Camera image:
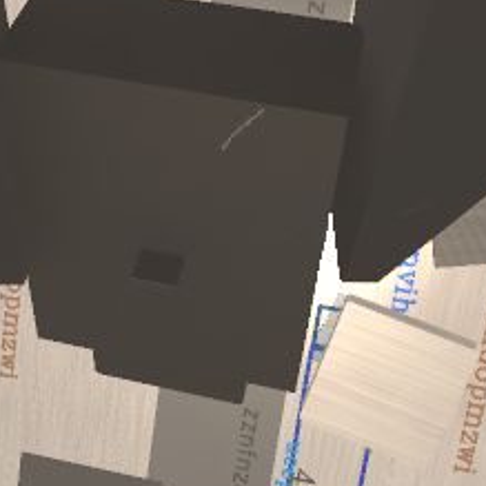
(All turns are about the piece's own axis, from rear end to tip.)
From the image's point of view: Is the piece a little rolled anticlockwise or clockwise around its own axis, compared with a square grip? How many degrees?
14° clockwise

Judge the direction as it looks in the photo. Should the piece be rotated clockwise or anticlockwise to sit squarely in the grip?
anticlockwise

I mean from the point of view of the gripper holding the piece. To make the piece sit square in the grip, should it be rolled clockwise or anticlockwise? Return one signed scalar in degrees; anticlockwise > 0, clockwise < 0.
14

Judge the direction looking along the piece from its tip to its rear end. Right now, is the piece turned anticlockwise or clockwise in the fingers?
anticlockwise
